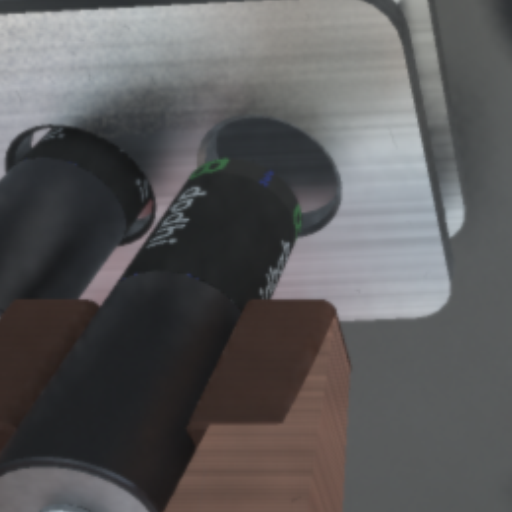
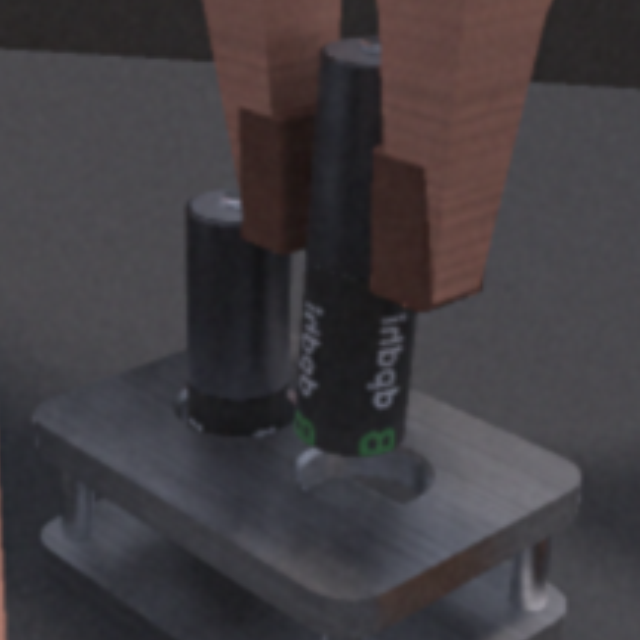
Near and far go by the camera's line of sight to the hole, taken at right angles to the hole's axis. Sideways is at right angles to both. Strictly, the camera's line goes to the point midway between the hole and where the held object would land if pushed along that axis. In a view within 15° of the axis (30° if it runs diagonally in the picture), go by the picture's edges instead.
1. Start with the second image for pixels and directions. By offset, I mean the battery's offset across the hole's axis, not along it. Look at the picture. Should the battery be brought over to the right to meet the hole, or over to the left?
right
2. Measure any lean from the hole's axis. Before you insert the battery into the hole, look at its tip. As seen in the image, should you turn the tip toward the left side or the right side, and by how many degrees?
The right side, 2.1 degrees
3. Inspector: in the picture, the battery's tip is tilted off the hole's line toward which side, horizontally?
Left
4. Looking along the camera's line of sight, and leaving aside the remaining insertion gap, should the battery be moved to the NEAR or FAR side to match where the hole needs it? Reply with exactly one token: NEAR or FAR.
NEAR
